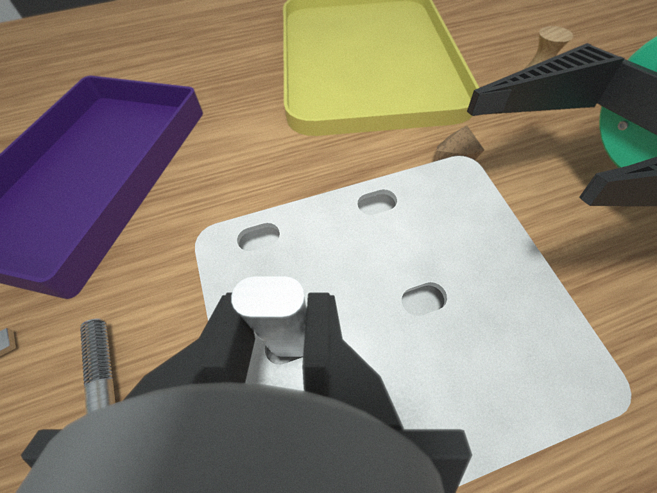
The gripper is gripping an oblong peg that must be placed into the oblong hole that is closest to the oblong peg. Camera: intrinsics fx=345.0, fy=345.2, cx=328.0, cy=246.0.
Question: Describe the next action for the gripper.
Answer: Turn the oblong peg 19 deg counterclockwise, as seen from its rear end. Then slide it straight in.
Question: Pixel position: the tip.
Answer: (291, 343)
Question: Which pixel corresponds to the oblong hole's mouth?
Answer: (289, 345)
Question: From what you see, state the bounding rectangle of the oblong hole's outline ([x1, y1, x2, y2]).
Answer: [265, 326, 313, 364]
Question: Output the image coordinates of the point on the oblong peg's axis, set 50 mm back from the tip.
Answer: (275, 311)
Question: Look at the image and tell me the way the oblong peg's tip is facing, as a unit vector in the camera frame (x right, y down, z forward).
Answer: [0.00, 0.45, 0.89]
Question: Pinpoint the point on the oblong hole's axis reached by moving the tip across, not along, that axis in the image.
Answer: (289, 344)
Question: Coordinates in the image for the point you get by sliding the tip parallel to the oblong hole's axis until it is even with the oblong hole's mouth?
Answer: (291, 344)
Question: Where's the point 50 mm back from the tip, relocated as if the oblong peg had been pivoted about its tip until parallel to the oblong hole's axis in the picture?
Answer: (275, 311)
